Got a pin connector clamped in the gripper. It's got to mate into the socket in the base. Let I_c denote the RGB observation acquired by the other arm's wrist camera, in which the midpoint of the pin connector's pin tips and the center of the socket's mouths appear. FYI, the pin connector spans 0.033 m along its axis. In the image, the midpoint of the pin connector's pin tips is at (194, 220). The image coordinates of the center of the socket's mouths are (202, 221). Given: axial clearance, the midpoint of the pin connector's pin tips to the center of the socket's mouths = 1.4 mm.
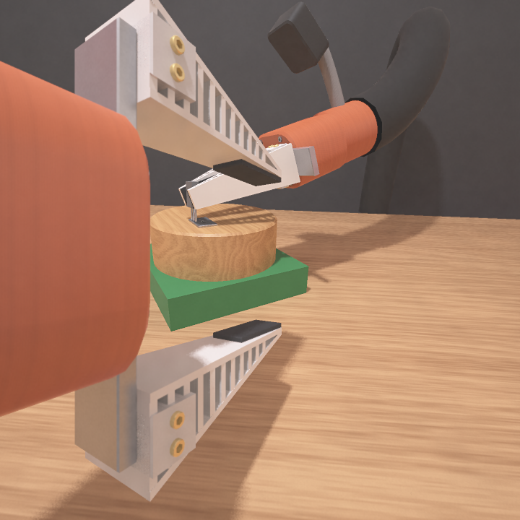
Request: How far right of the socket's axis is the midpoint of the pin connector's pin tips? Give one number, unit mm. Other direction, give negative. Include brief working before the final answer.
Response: Tip at (194, 220), socket at (202, 221)
Gap along the axis ≈ 1.4 mm
Pushed straight in, it lands at (194, 222)
Its miss has a component of 8.3 px left
Scale that way ≈ 1.15 px/mm
Offset = 8.3 / 1.15 = 7.2 mm
Final answer: -7.2

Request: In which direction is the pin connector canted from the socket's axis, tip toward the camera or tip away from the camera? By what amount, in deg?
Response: 6 deg toward

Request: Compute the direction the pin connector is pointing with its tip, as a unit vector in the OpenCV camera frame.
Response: [0.00, 0.96, 0.28]
